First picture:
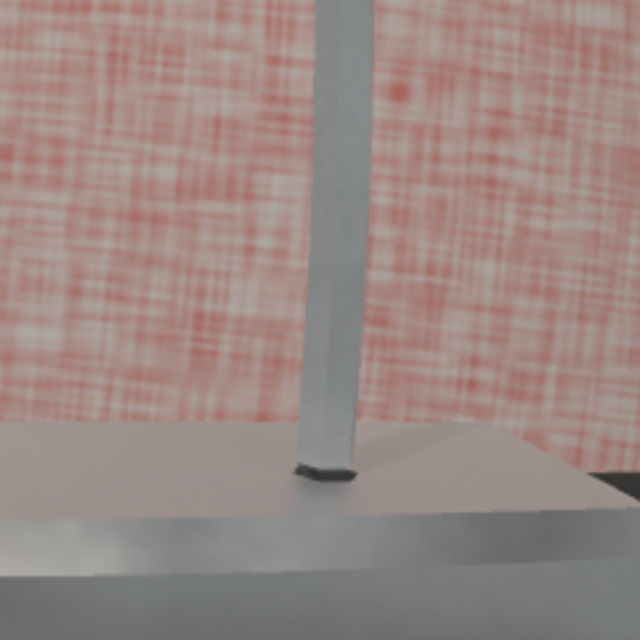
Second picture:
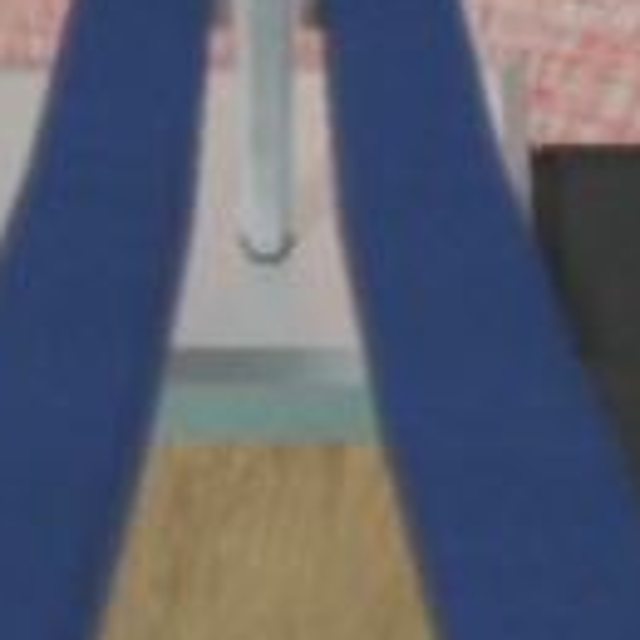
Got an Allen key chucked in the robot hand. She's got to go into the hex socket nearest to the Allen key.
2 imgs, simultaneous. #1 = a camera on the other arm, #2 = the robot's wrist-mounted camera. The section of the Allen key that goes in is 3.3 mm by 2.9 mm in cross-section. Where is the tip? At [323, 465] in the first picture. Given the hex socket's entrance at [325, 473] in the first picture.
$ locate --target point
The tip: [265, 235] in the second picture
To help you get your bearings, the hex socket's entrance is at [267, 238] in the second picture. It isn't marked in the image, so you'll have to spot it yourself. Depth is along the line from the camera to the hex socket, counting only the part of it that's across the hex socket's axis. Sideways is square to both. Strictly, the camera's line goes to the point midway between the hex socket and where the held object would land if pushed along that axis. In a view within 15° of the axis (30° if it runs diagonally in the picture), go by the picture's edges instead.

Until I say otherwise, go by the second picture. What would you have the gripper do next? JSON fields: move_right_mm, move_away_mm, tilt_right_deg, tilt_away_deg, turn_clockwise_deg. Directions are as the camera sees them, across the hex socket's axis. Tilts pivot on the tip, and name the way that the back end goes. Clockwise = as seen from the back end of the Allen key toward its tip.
{"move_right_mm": 0.1, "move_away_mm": -0.1, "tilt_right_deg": 0, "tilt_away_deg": 0, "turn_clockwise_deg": 0}
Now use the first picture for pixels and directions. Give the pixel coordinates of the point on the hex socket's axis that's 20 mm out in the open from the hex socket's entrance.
[346, 85]
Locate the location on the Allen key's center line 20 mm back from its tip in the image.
[344, 78]
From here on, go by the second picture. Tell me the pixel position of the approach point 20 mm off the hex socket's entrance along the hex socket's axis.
[266, 133]
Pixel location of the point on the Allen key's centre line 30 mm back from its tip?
[265, 66]
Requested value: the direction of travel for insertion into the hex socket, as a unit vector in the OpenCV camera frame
[0.00, 0.45, 0.89]
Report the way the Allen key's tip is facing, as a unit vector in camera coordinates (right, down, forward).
[0.00, 0.45, 0.89]
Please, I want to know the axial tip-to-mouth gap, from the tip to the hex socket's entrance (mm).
0.4 mm
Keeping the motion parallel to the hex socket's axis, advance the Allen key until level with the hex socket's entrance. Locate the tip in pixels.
[265, 237]
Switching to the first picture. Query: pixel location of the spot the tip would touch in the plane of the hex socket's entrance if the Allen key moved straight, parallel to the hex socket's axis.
[323, 472]
